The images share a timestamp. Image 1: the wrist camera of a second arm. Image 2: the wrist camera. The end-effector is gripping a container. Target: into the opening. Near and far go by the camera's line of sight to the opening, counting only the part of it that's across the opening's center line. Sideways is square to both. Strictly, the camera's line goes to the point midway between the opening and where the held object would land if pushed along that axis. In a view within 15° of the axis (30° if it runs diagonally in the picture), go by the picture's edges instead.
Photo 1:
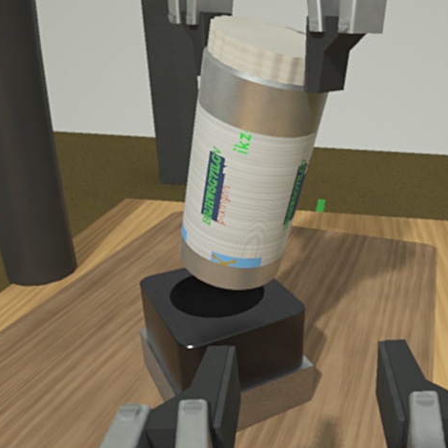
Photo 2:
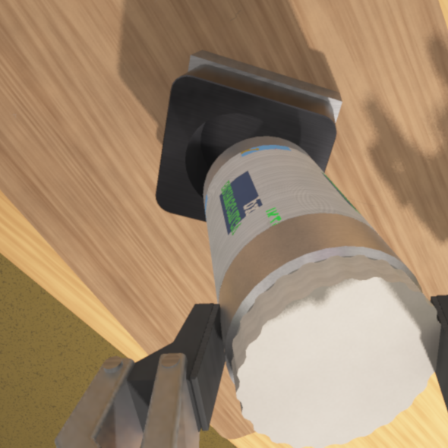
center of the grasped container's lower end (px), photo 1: [230, 258]
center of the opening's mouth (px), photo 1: [217, 291]
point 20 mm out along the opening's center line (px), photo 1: [216, 267]
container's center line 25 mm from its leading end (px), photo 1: [236, 226]
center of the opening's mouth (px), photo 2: [239, 166]
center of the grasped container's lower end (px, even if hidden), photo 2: [263, 193]
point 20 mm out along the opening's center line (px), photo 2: [234, 178]
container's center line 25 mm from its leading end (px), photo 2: [272, 211]
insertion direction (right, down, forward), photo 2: [-0.02, -0.45, 0.89]
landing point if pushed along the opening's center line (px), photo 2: [269, 171]
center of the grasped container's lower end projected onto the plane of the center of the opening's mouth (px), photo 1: [232, 303]
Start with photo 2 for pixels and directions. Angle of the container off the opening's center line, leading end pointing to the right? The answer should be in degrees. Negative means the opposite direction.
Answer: -14
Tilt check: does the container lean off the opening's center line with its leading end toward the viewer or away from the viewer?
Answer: away
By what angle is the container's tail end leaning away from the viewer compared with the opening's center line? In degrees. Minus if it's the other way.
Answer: -7
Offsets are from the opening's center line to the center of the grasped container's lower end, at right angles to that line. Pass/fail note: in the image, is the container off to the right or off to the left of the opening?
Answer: Off to the right
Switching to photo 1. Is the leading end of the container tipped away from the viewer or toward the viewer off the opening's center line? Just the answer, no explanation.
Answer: away
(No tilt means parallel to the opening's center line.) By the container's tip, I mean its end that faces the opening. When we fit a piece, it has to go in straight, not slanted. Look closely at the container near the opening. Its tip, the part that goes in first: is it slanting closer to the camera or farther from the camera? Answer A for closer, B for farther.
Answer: B
